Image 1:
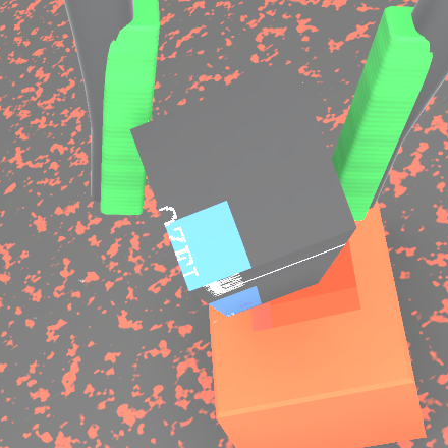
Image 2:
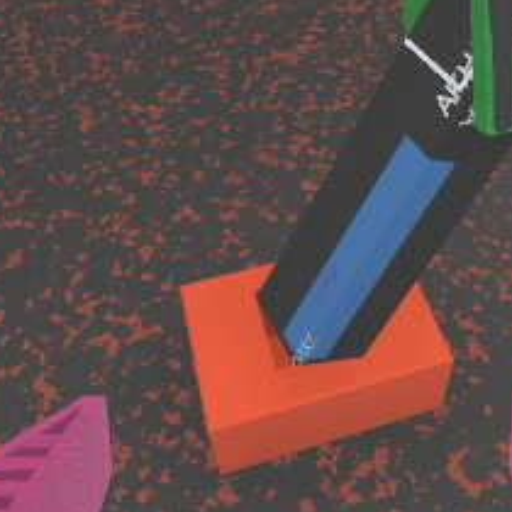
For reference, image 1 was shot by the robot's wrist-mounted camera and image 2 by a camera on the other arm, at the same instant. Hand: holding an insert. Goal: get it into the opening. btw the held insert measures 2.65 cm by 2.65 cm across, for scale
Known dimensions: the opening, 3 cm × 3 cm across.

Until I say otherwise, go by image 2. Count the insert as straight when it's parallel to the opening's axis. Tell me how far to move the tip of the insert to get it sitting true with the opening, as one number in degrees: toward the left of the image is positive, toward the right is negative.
-28°

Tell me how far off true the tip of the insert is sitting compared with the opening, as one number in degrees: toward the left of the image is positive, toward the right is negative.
28°

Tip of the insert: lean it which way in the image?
Right

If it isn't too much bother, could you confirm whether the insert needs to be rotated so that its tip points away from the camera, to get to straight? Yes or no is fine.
Yes

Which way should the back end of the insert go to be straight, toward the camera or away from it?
Toward the camera, by 18°.

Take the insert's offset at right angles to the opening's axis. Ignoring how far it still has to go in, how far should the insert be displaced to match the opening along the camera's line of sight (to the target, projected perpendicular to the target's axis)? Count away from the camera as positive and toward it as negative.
+10.2 mm

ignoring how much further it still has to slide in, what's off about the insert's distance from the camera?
it's too close

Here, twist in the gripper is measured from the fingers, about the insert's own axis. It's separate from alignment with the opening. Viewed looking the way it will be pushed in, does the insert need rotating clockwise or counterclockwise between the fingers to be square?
clockwise

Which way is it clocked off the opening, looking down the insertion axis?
Counterclockwise

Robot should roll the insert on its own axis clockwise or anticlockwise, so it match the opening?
clockwise

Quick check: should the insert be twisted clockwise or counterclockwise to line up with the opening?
clockwise
